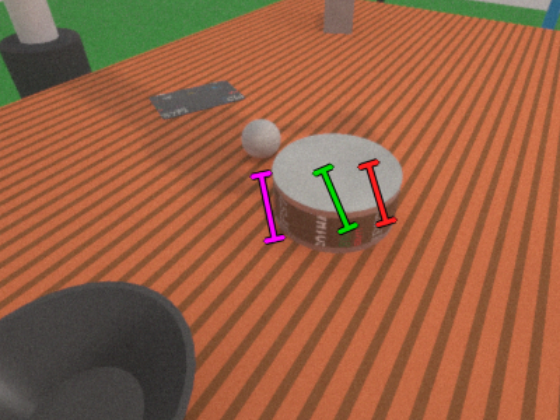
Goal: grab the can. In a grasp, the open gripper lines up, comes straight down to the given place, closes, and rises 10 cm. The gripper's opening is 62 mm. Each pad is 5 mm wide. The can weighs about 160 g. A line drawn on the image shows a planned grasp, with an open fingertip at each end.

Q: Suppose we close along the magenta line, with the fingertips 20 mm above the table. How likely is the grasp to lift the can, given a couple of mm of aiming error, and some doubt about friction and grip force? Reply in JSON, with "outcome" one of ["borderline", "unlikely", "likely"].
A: {"outcome": "unlikely"}
